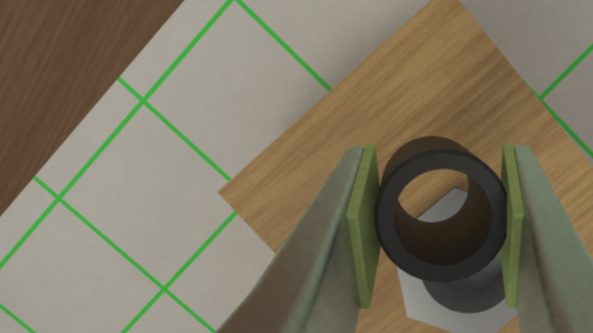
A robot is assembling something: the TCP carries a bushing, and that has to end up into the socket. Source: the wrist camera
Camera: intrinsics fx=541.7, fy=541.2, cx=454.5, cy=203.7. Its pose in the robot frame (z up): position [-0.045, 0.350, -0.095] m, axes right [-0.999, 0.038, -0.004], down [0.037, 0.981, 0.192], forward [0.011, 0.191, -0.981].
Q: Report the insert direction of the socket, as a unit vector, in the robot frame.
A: [0.00, 0.00, -1.00]
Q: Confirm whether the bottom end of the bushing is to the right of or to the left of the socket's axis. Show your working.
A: Leading end at (432, 186), socket at (468, 267)
Gap along the axis ≈ 16.0 mm
Pushed straight in, it lands at (435, 175)
Its miss has a component of 33.4 px to the left
Scale that way ≈ 4.26 px/mm
Offset = 33.4 / 4.26 = 7.8 mm
Answer: left
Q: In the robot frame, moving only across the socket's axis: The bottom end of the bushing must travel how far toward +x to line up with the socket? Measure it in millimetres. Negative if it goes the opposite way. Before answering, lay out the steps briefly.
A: Move to the right ≈ 7.8 mm, along [-1.00, 0.04, 0.00]
Move toward the bottom of the picture ≈ 22.1 mm, along [0.04, 1.00, 0.00]
x: 7.8 × -1.0 + 22.1 × 0.04 = -6.9 mm
Answer: -6.9
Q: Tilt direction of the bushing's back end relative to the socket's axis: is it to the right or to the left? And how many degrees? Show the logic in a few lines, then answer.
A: Leading end at (432, 186)
20 mm back along its center line: (439, 205)
If it were straight, that would be at (426, 206)
The difference has a component of 12.1 px to the right
At about 6.03 px/mm, that's 12.1 / 6.03 = 2.0 mm
Its back end leans asin(2.0 / 20) = 6° that way, so its leading end points to the left
Answer: right, 6 degrees
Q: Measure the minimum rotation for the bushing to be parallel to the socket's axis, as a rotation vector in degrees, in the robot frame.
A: [0, 6, 0]
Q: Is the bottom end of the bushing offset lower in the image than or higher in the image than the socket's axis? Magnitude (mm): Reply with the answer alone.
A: higher, 22.1 mm
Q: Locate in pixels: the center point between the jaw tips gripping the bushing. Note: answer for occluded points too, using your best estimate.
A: (440, 188)
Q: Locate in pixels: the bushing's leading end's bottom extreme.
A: (432, 235)
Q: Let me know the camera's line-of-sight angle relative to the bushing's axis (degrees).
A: 10 degrees
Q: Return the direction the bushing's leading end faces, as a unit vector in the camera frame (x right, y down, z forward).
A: [-0.10, -0.19, 0.98]
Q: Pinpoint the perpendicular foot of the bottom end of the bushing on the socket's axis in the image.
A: (470, 290)
